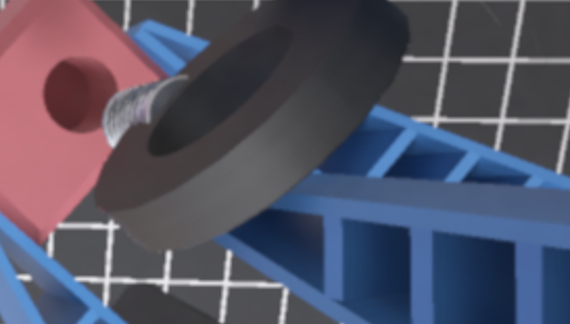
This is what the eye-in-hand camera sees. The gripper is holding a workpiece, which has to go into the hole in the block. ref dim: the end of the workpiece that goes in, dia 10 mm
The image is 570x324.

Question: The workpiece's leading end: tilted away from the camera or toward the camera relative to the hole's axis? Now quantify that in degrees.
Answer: away, 2 degrees
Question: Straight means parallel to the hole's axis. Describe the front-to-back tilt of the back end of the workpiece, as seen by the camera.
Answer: Leaning toward the camera
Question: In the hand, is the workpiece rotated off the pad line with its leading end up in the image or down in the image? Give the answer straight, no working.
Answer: down
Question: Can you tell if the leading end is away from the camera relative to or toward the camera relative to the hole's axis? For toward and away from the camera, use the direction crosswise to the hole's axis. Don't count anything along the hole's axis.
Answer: away
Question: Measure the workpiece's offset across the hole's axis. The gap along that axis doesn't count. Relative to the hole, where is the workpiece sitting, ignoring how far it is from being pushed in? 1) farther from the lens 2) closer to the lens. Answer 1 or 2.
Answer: 1
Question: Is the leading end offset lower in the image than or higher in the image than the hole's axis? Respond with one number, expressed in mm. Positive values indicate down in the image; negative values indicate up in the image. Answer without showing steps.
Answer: +4.3
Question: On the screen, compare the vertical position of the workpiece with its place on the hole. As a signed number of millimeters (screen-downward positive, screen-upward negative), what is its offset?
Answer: +4.3 mm
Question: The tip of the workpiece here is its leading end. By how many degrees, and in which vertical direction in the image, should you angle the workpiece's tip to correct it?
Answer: 3° up
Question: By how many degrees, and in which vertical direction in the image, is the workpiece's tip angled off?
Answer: 3° down
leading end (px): (138, 124)
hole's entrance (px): (80, 94)
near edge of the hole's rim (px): (42, 96)
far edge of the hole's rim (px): (118, 92)
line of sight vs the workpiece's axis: 23 degrees
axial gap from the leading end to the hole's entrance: 12.4 mm
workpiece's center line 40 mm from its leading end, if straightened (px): (345, 123)
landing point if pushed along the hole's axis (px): (98, 124)
